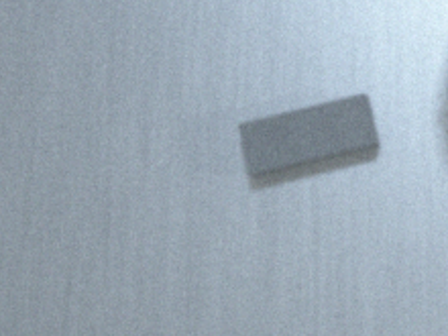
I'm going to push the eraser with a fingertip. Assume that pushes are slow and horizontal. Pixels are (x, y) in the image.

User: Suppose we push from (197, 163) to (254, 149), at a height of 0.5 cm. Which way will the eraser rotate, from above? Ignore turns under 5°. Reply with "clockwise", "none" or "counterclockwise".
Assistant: none
